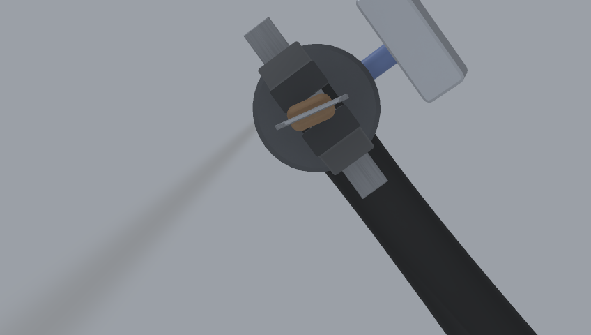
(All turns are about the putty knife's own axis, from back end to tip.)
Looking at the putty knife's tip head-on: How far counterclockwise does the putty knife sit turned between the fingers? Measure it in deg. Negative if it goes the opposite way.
-12.3

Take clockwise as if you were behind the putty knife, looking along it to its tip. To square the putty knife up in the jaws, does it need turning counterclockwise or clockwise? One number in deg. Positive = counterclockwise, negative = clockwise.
-12.3

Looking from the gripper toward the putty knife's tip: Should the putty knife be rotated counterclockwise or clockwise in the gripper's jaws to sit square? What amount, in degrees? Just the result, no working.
12.3° clockwise
